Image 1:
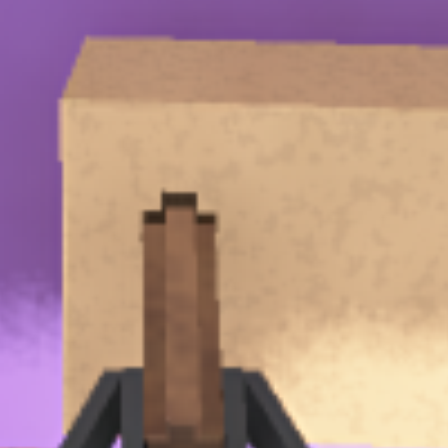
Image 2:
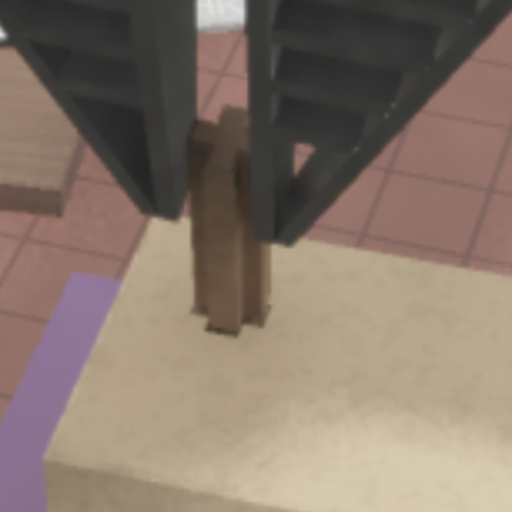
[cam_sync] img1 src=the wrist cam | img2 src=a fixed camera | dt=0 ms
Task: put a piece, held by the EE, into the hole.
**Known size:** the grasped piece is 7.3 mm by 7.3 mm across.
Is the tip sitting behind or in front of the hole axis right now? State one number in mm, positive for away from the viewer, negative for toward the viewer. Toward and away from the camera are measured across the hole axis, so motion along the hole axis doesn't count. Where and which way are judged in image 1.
0.0

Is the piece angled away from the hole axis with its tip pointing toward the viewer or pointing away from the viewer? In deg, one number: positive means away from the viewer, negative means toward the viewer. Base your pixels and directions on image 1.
-18

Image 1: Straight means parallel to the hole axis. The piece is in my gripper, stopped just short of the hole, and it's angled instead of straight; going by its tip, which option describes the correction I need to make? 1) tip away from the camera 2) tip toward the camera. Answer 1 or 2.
1

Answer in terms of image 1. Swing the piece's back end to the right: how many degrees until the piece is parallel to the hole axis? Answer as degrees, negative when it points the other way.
-6

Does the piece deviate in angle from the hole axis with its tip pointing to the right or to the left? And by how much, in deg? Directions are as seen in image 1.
left, 6°

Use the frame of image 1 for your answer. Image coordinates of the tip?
[179, 232]

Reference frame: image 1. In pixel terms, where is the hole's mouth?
[178, 227]

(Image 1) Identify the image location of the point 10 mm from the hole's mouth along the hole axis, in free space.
[172, 263]

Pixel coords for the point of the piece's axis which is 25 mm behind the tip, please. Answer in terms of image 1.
[182, 404]

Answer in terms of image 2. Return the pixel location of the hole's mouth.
[230, 309]

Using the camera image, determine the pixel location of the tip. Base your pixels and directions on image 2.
[232, 301]

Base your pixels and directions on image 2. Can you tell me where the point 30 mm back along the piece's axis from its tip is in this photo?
[229, 141]

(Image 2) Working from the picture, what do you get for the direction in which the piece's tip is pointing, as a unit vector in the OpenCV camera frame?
[0.03, 0.40, 0.92]

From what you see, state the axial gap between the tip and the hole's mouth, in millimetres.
1.2 mm

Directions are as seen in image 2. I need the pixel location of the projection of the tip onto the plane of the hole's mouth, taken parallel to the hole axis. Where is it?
[232, 309]

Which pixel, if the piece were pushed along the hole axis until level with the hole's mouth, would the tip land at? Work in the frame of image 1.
[180, 228]

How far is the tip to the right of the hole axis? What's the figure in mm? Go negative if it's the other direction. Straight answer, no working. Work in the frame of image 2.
+0.2
